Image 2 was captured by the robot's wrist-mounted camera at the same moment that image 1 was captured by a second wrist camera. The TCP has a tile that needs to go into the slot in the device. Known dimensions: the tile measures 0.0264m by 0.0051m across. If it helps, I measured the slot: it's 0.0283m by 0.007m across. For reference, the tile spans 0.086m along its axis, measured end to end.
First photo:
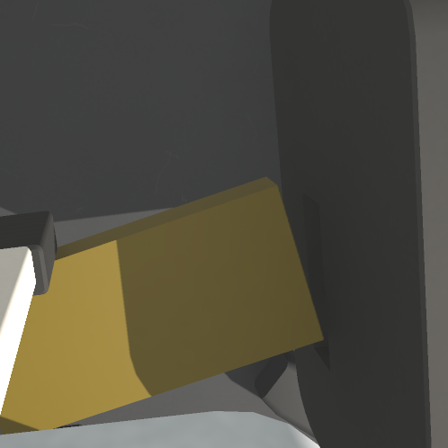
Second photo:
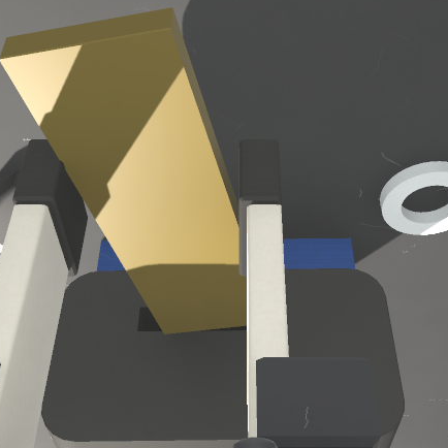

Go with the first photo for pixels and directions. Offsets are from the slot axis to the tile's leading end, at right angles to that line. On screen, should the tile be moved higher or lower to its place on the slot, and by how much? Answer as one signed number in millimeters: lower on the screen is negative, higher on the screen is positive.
-4 mm

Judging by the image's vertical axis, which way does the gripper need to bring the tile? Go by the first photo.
Down

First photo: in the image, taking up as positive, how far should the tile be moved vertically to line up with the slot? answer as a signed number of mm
-4 mm

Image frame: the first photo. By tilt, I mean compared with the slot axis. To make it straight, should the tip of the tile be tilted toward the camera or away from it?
The tip should be tilted 4° away from the camera.

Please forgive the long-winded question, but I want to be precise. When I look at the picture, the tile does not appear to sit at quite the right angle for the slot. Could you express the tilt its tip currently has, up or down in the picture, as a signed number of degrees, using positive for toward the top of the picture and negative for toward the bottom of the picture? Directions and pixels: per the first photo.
+11°

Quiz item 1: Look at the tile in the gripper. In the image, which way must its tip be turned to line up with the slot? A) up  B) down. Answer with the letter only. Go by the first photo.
B

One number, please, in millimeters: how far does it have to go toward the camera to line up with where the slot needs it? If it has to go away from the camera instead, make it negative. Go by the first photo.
-5 mm

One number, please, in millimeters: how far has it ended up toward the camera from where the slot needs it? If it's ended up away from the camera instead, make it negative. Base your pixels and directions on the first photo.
+5 mm

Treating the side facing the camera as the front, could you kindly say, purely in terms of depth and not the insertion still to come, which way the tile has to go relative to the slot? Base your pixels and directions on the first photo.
Toward the back
